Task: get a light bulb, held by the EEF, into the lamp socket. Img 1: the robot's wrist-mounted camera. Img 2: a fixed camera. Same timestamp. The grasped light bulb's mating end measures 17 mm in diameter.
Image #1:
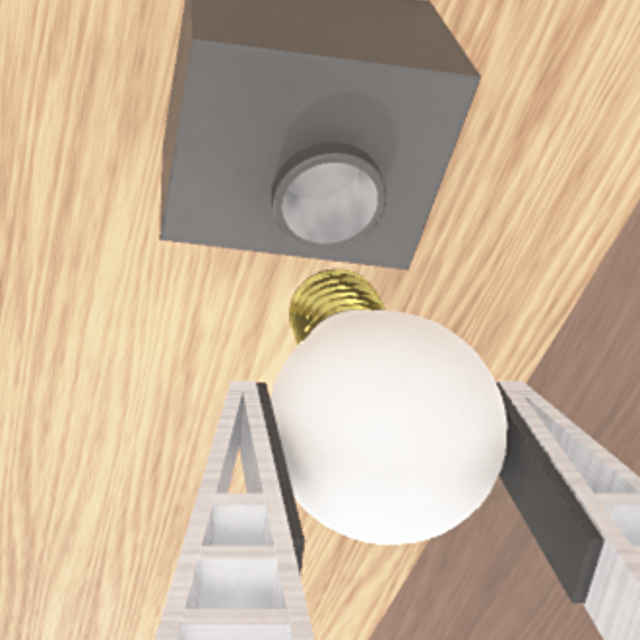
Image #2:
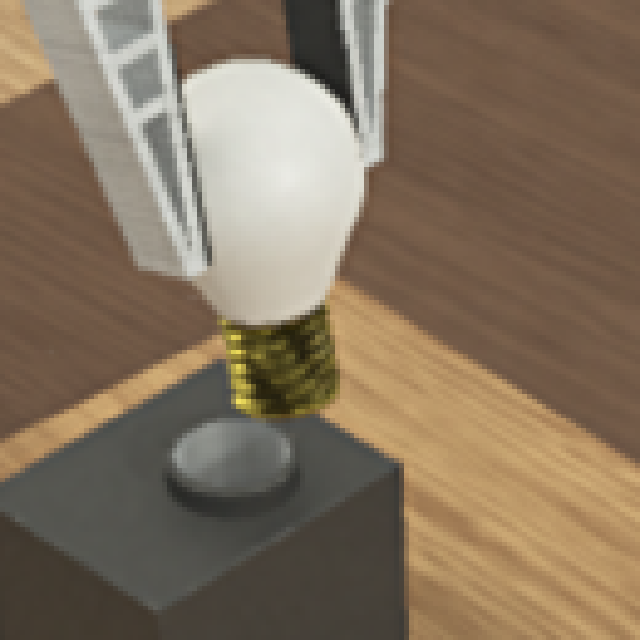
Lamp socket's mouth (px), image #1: (329, 204)
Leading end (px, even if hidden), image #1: (332, 307)
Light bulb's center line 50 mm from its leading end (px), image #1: (406, 479)
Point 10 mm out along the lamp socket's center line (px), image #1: (337, 232)
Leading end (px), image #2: (288, 397)
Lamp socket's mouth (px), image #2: (232, 453)
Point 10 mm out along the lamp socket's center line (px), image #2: (229, 401)
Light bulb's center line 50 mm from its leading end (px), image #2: (237, 97)
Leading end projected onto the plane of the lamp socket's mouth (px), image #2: (292, 481)
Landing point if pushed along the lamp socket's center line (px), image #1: (321, 257)

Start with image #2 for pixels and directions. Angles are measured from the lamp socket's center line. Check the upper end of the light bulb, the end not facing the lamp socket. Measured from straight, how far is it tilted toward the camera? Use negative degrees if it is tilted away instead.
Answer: -8°

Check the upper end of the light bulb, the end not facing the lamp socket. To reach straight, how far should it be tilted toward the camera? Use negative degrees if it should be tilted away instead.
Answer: 8°

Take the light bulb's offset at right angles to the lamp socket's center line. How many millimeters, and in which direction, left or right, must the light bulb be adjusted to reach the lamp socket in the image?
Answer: 9.2 mm, left

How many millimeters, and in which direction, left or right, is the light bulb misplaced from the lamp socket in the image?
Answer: 9.2 mm, right

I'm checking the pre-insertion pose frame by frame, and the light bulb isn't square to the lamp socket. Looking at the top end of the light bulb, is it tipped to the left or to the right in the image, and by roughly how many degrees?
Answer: To the left, about 6°

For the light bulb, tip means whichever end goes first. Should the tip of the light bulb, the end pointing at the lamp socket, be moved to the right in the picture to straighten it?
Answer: No

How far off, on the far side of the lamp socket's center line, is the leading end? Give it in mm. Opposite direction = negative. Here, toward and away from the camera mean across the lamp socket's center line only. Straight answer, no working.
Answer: -8.3

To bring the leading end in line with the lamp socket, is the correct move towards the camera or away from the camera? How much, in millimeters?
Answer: Away, 8.3 mm

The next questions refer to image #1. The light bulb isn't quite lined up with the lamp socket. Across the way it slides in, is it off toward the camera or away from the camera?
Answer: away

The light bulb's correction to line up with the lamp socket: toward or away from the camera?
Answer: Toward
